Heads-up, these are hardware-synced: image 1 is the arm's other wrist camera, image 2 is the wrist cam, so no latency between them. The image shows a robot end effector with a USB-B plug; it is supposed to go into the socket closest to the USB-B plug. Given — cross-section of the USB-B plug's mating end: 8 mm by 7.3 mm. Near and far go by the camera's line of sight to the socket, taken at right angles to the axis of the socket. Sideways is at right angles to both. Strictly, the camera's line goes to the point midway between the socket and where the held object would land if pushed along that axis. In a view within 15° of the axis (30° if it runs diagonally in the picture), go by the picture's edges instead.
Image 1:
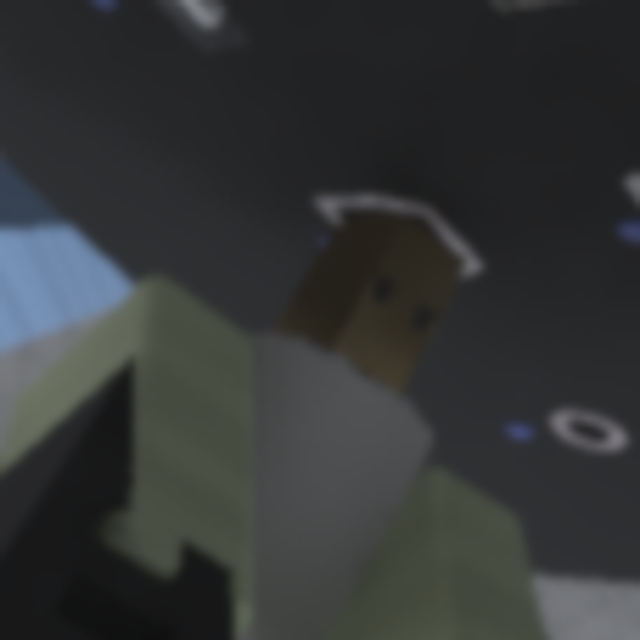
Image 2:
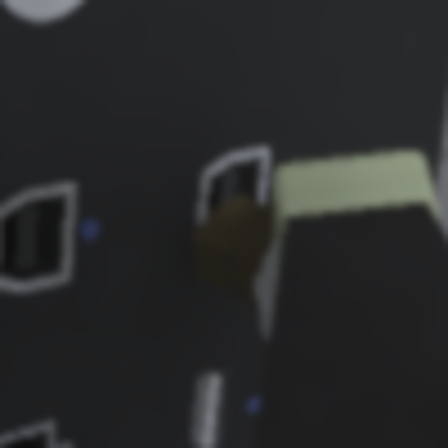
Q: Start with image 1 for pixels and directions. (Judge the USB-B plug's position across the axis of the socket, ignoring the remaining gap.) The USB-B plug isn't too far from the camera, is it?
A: No, it isn't.
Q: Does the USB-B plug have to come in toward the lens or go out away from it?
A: out
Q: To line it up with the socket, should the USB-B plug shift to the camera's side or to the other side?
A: the other side
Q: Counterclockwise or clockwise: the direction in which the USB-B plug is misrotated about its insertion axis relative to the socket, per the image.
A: counterclockwise
